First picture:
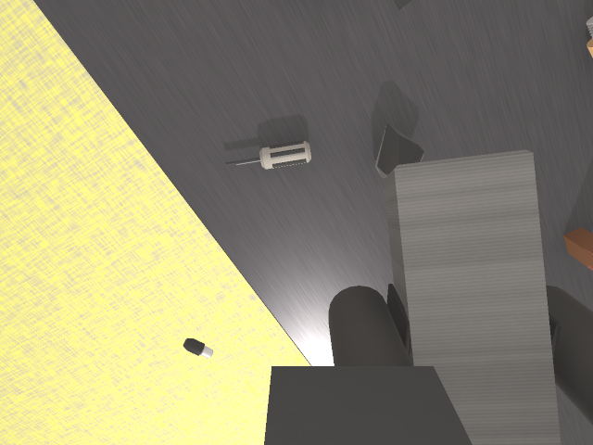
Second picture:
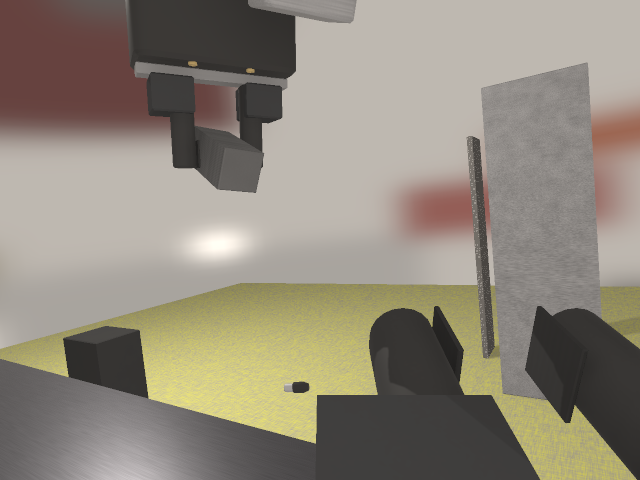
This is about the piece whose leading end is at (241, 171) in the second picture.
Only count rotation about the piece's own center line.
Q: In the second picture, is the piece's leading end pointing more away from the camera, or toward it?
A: toward
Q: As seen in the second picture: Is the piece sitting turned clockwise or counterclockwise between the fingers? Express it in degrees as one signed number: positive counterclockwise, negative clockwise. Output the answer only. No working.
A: -8
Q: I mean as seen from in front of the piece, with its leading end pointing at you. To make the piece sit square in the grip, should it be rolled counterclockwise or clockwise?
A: counterclockwise
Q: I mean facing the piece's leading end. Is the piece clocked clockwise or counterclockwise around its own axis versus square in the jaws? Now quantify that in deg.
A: clockwise, 8 degrees
